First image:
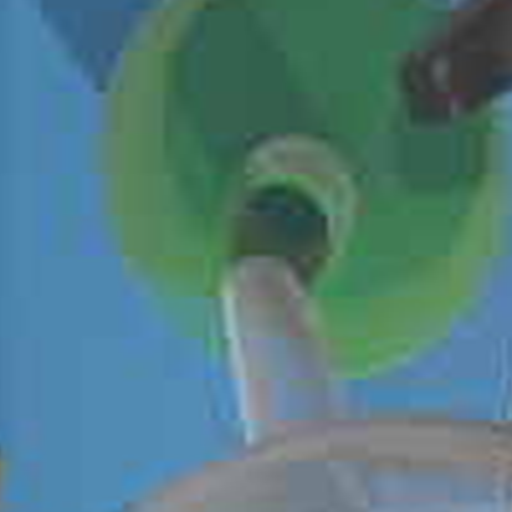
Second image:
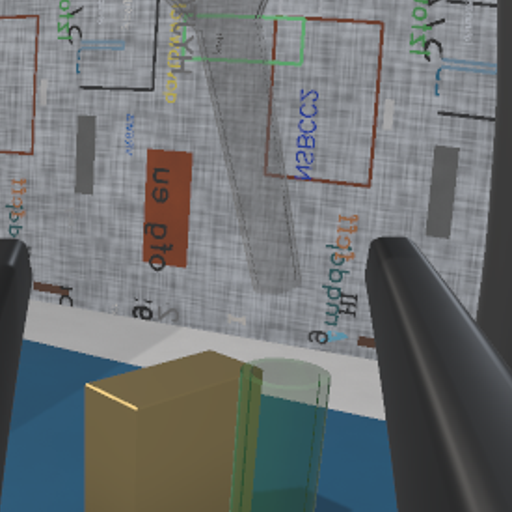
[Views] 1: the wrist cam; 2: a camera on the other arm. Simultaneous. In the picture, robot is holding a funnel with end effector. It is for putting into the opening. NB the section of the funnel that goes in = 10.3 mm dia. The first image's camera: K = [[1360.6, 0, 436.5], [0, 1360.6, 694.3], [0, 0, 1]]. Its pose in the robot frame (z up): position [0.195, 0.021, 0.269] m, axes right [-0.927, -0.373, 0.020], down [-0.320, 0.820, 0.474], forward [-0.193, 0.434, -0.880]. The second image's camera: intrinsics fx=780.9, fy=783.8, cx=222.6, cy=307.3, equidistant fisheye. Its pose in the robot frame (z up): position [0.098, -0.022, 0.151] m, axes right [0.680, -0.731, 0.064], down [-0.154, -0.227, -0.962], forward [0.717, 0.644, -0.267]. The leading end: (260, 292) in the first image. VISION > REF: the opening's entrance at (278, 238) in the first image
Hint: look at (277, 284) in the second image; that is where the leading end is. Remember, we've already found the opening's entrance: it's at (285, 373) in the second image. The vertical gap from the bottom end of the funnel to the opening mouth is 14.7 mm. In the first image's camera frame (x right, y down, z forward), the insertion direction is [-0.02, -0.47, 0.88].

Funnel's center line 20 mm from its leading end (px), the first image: (284, 378)
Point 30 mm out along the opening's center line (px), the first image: (252, 294)
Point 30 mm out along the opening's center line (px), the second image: (301, 196)
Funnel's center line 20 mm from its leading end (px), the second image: (256, 168)
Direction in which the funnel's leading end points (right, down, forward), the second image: [0.19, 0.91, 0.36]
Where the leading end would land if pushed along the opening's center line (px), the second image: (270, 368)
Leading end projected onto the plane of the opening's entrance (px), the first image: (272, 265)
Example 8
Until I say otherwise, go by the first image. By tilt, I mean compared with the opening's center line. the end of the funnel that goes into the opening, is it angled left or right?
left
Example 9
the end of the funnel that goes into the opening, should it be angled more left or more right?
right
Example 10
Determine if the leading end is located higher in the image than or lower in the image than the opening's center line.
Lower
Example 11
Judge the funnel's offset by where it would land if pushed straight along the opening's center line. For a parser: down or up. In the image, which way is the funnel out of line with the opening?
down
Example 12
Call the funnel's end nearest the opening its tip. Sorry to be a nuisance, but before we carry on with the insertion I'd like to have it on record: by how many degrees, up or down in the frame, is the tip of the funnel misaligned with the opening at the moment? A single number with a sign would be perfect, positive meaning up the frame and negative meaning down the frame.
+11.5°
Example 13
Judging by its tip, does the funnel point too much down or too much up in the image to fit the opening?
up
